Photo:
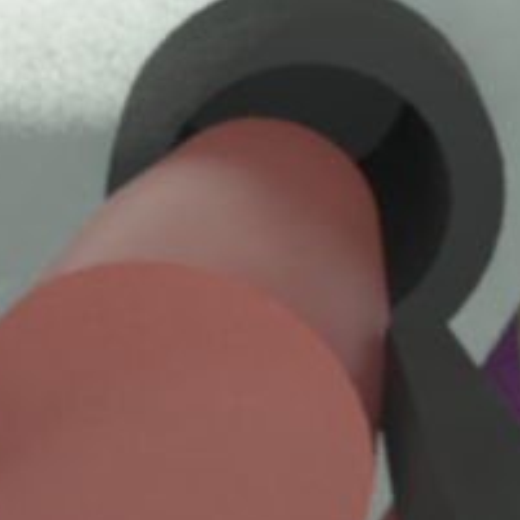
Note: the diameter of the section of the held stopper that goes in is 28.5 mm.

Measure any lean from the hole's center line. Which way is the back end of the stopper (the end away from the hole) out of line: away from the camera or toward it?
Toward it
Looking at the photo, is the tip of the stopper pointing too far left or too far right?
It's pointing too far right.
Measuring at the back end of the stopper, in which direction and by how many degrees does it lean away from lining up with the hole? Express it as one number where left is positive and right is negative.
+9°
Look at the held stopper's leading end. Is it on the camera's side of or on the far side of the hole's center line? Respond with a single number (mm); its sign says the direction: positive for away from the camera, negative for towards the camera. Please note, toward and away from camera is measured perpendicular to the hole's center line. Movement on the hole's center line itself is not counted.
1.1
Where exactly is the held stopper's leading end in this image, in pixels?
(261, 231)
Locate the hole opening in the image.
(303, 206)
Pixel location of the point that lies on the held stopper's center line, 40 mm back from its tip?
(175, 424)
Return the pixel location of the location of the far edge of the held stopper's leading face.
(265, 337)
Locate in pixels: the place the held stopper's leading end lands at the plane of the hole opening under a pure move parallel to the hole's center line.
(261, 219)
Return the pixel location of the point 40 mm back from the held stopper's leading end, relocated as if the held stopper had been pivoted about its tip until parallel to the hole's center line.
(262, 442)
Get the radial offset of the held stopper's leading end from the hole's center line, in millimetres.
4.3 mm
